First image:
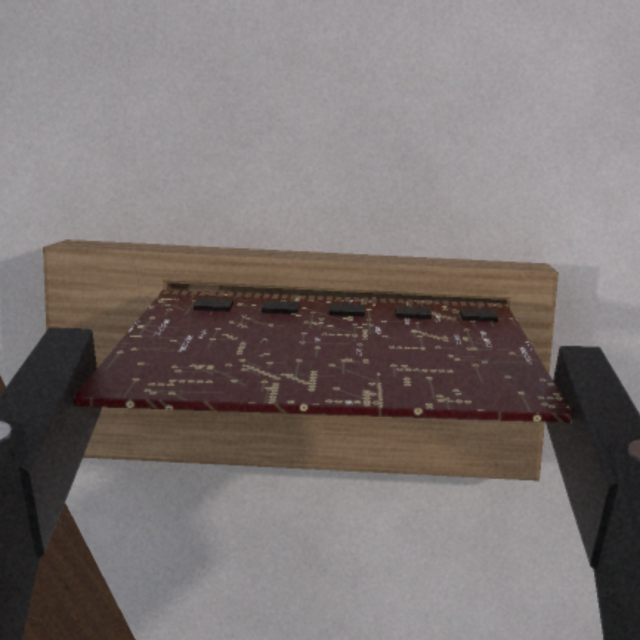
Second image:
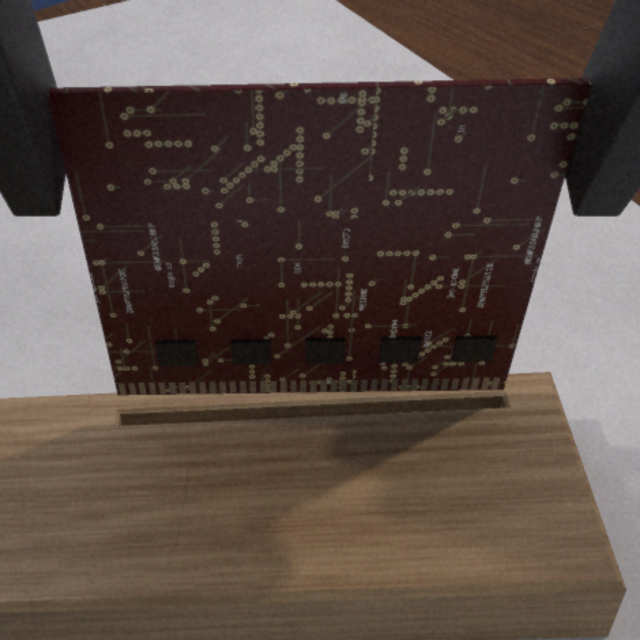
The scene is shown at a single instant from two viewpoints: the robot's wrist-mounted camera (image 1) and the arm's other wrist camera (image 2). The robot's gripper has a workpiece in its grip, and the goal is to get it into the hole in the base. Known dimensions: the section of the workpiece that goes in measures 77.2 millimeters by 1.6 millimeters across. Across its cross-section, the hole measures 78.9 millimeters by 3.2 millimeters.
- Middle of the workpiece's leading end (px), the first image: (335, 299)
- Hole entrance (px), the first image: (335, 298)
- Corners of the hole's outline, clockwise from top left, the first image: (166, 283), (506, 300), (505, 314), (166, 297)
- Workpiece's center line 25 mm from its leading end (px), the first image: (333, 331)
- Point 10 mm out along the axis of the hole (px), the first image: (332, 306)
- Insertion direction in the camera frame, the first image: [0.02, -0.23, 0.97]
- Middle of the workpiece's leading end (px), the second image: (310, 390)
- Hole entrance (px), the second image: (309, 408)
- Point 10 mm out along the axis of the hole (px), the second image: (307, 374)
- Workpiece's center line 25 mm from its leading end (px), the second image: (312, 301)
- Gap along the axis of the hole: 5 mm
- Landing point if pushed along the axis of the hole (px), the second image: (311, 406)
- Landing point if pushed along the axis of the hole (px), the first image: (337, 296)
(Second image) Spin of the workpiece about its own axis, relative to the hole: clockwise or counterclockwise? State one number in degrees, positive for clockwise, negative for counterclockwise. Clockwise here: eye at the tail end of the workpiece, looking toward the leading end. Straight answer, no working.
0
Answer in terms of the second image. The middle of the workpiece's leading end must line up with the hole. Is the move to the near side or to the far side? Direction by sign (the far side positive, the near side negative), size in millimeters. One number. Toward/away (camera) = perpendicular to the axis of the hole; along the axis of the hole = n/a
-1
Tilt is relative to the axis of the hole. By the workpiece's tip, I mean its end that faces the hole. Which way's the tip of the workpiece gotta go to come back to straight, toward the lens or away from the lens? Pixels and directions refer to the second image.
Toward
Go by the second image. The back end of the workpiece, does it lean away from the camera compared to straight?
No
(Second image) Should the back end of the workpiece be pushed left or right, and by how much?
Left, 3°
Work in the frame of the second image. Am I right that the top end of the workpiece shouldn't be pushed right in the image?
Yes
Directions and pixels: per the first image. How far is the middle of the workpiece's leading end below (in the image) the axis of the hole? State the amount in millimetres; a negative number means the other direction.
-1
